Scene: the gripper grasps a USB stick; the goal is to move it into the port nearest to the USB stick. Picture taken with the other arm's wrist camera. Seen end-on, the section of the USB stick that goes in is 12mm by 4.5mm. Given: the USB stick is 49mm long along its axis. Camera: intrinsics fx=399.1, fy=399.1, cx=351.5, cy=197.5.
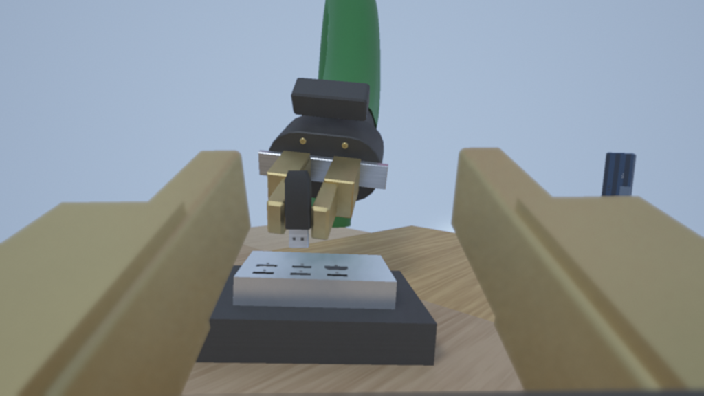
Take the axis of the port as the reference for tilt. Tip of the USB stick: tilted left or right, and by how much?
Right by 3°
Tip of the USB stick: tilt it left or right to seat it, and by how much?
Left by 3°
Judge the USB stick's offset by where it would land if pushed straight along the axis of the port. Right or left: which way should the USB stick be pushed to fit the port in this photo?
It should be pushed to the right.
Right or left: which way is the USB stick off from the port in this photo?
It's off to the left.
